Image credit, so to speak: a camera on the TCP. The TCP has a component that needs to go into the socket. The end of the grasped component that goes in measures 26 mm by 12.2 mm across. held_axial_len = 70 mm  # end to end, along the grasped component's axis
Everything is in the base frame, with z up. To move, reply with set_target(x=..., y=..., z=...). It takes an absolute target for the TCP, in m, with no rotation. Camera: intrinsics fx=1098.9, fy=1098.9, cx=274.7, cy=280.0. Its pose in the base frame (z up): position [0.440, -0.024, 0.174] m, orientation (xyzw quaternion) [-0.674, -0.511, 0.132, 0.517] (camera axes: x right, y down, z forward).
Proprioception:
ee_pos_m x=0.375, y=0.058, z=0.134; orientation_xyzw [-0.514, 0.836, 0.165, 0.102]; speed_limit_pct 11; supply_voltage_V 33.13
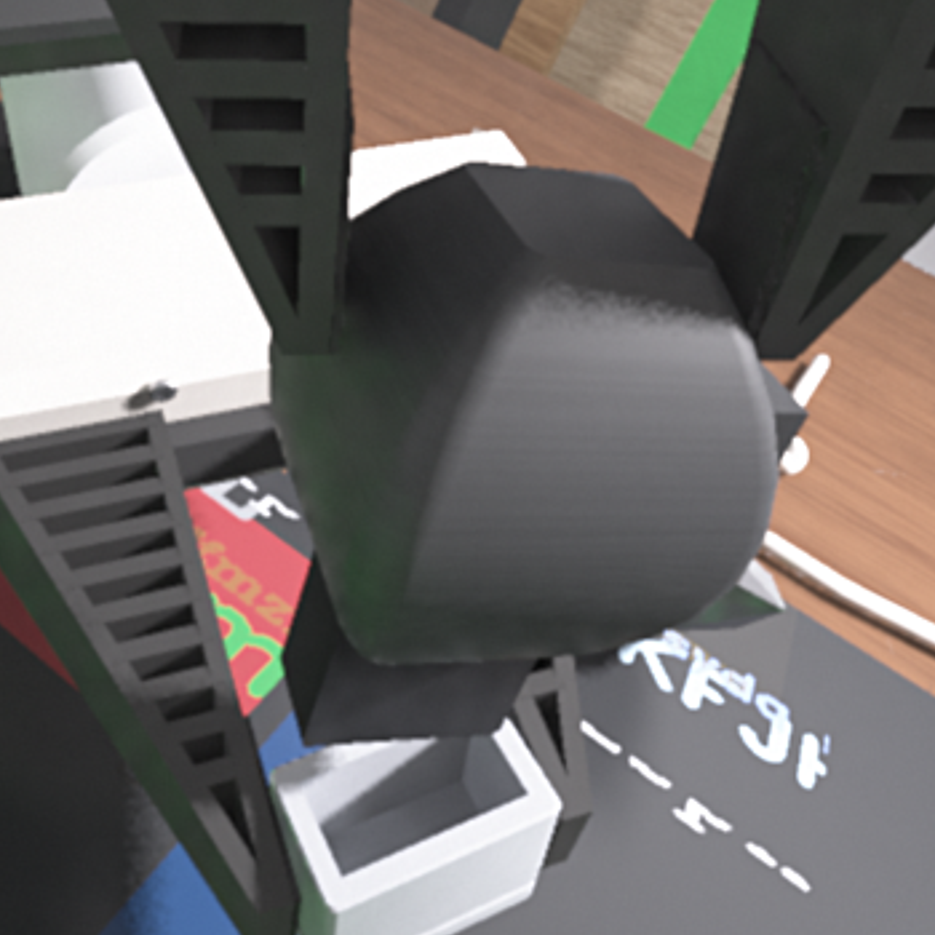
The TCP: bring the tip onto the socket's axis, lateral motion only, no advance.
set_target(x=0.381, y=0.059, z=0.135)
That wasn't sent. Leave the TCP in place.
set_target(x=0.375, y=0.058, z=0.134)
